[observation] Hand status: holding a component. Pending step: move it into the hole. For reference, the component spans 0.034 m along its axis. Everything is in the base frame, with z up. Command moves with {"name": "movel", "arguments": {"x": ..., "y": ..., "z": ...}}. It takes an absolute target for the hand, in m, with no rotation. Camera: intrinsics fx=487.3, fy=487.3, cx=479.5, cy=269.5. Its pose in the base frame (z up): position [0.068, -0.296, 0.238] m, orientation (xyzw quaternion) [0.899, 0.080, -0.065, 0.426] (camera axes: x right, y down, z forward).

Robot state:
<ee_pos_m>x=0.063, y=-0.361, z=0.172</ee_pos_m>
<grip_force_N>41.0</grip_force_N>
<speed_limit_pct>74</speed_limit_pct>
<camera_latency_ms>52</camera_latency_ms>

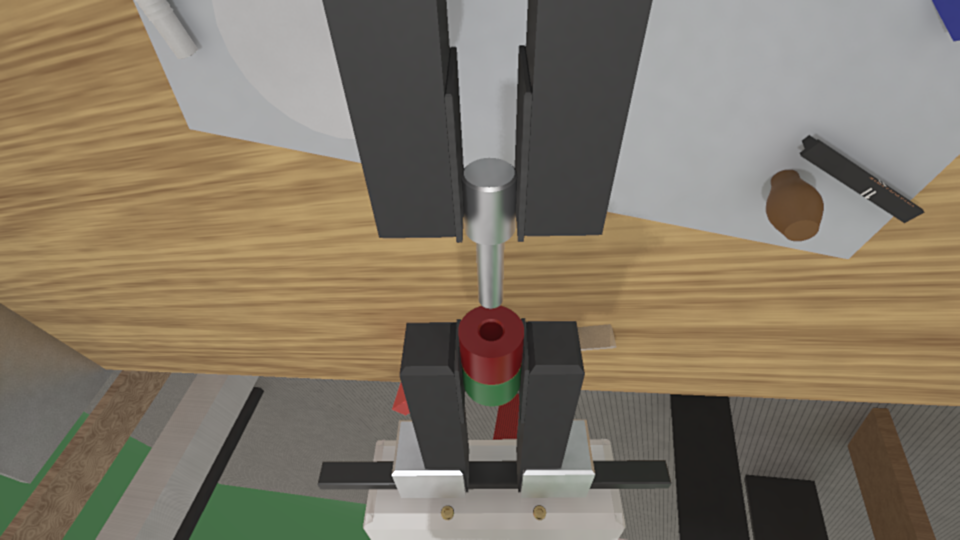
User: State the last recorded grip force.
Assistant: 41.0 N
